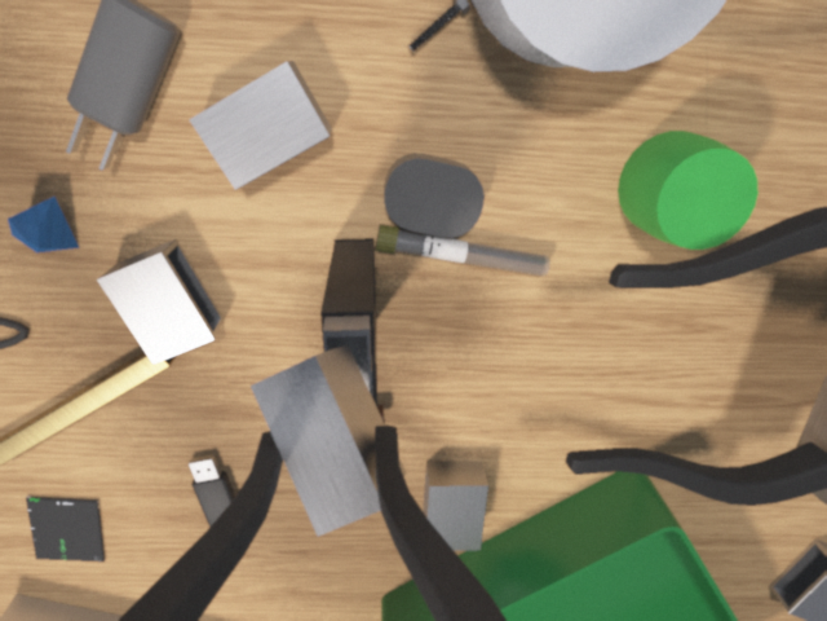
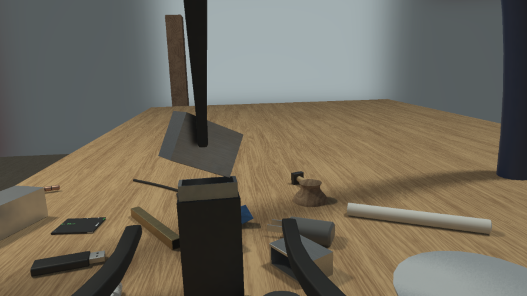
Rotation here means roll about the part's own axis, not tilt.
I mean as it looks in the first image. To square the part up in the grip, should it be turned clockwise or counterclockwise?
clockwise
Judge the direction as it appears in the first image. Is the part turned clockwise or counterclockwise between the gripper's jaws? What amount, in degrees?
23° counterclockwise
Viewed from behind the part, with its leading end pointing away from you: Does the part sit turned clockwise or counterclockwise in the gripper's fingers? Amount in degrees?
23° counterclockwise
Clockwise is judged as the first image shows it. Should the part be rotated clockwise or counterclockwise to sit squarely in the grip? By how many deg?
23° clockwise
